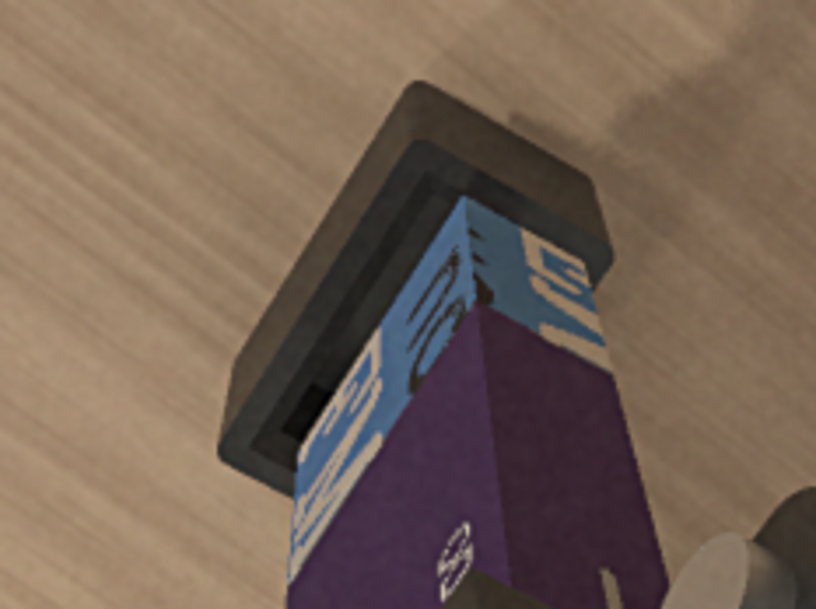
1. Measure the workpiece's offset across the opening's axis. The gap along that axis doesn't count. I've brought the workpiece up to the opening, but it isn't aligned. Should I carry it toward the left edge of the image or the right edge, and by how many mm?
The left edge, 2 mm
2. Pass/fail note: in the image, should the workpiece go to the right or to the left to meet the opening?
To the left
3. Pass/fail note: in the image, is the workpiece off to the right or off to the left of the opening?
Off to the right
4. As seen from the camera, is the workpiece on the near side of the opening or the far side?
near
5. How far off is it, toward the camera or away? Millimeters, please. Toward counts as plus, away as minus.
+6 mm
